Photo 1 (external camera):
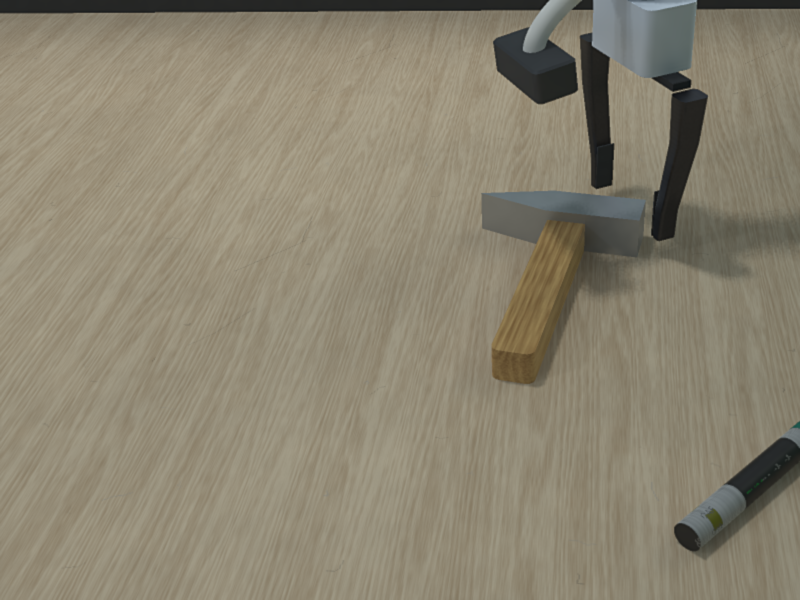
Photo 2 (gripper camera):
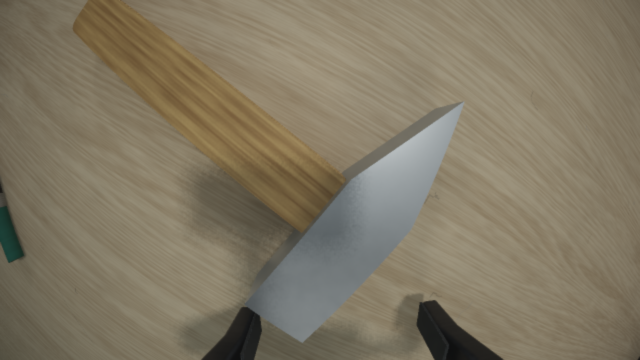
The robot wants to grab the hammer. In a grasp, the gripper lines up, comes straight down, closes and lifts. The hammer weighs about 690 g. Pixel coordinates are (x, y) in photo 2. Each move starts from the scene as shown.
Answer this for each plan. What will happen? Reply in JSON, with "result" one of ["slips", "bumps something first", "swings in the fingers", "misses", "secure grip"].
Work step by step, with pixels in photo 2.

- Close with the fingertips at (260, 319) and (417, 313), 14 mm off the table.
Way in: clear.
The fingers overlap it by 16 mm from their tips.
They meet a corner or a slope.
That's too steep for friction to hold.
Answer: {"result": "slips"}

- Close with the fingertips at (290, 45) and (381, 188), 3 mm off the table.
Way in: a finger hits the hammer at (413, 191).
Answer: {"result": "bumps something first"}
